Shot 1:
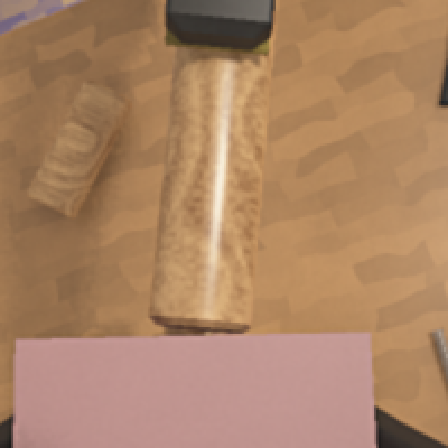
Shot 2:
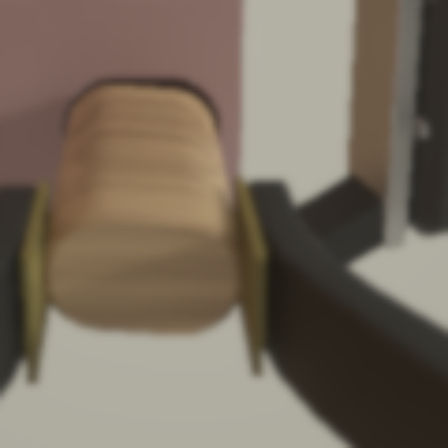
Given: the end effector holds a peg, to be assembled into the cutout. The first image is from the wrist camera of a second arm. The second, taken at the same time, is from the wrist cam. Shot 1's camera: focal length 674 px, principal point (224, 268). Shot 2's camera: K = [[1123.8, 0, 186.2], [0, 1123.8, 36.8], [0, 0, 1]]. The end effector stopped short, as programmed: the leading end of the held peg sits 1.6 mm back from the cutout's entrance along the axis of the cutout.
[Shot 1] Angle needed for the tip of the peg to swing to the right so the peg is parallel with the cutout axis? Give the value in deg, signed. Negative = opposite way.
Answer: +6
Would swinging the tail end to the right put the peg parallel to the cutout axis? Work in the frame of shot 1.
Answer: no
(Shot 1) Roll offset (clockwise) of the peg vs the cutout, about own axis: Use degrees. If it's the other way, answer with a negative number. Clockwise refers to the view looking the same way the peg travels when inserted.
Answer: +6
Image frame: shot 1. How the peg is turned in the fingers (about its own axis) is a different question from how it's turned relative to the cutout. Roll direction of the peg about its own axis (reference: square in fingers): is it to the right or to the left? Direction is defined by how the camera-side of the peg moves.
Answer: left
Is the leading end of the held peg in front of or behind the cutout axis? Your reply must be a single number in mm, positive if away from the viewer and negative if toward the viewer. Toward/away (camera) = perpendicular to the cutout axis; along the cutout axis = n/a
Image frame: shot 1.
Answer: +0.1
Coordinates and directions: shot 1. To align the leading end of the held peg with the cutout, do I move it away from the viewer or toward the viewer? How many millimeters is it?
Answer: toward, 0.1 mm
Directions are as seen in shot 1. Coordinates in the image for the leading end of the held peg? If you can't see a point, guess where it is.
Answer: (201, 329)
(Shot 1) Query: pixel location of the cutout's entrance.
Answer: (202, 338)
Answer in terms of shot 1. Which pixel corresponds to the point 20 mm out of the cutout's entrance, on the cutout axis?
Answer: (200, 229)
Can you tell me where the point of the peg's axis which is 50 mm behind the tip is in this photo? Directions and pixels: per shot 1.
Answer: (224, 66)
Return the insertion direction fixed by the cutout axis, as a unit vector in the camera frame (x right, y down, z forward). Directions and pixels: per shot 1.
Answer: [0.02, 0.99, -0.12]
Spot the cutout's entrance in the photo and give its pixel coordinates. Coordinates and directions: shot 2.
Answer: (141, 126)
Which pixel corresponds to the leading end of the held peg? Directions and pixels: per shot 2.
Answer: (141, 130)
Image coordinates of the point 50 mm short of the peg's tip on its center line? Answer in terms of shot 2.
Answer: (142, 231)
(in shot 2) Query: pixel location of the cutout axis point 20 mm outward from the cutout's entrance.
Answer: (141, 171)
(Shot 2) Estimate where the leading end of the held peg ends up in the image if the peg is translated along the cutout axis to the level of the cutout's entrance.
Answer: (141, 126)
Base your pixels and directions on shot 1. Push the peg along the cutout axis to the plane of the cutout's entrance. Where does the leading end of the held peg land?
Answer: (201, 338)
